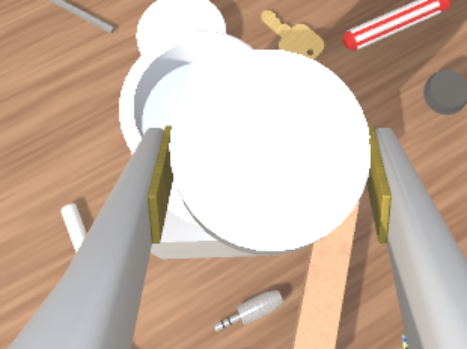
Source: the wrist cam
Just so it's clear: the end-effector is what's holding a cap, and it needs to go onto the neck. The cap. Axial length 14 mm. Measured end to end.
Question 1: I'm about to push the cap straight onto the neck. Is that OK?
No. Swing the cap's top 2° to the left, pivoting on its bottom. Move the cap 2.0 cm to the left and 1.7 cm toward the top of the picture. Then push it straight on.
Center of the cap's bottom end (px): (267, 155)
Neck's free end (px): (199, 102)
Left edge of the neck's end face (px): (122, 101)
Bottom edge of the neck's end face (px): (195, 180)
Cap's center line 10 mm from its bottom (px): (270, 147)
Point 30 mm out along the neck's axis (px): (191, 68)
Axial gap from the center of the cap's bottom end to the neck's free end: 0.5 cm
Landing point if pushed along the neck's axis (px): (267, 159)
